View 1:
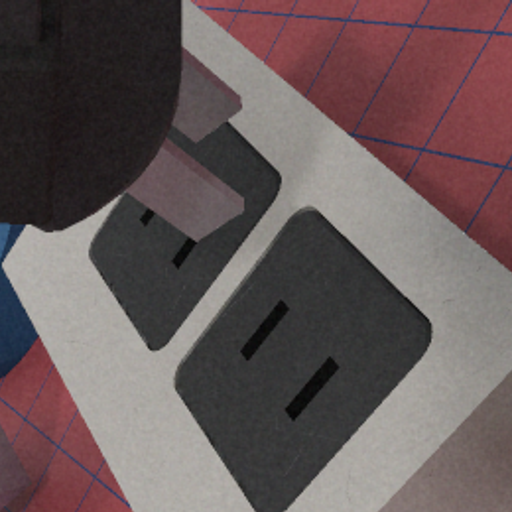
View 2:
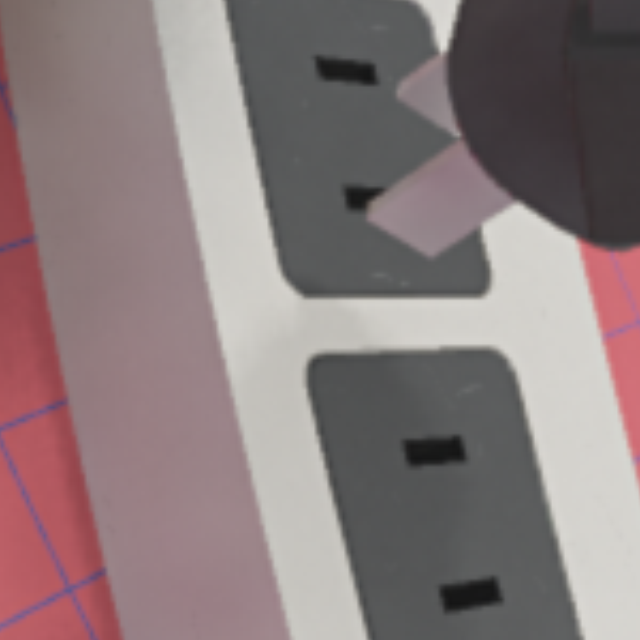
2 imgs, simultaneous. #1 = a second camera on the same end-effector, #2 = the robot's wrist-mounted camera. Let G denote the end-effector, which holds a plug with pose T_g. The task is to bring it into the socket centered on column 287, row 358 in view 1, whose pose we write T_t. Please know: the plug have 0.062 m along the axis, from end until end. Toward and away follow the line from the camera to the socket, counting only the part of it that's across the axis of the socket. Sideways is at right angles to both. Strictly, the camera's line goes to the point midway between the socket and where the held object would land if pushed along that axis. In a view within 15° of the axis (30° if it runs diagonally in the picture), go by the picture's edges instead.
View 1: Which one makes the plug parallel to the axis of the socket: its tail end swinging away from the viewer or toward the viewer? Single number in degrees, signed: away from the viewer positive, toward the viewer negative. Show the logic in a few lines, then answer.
If it were straight, the plug would be seen about 58° from end-on
It's seen about 55° from end-on
Its tail end leans 58 - 55 = 3° toward the viewer, so its tip points away from the viewer
Answer: +3
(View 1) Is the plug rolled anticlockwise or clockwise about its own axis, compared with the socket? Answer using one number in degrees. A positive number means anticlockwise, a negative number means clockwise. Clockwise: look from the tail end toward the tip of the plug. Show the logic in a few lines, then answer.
Across its tip, its midline runs from [198, 187] to [245, 154]
Matched to the socket, that would run from [201, 198] to [241, 144]
So it's rolled about 31° clockwise
Answer: -31
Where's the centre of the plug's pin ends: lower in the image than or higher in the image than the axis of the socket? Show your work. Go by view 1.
Tip at [221, 171], socket at [287, 358]
Gap along the axis ≈ 14.2 mm
Pushed straight in, it lands at [309, 236]
Its miss has a component of 113.7 px toward the top of the picture
Scale that way ≈ 9.84 px/mm
Offset = 113.7 / 9.84 = 11.6 mm
Answer: higher
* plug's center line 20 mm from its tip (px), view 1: [81, 61]
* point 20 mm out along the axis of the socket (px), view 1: [154, 275]
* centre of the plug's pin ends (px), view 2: [411, 170]
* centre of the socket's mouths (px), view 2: [360, 134]
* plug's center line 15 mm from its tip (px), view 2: [546, 78]
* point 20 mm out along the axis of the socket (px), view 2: [524, 35]
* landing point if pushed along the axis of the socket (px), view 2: [295, 240]
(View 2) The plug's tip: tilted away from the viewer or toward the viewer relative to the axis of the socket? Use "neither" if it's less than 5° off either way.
neither
